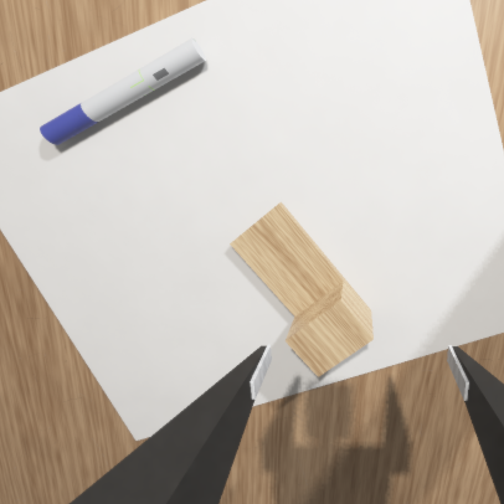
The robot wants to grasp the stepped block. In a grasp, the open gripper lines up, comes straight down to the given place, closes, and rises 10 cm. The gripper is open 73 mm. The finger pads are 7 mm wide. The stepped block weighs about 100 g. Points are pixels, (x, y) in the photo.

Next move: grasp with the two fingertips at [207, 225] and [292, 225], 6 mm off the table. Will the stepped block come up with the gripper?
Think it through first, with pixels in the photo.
Way in: a finger hits the stepped block at [292, 221].
Answer: No
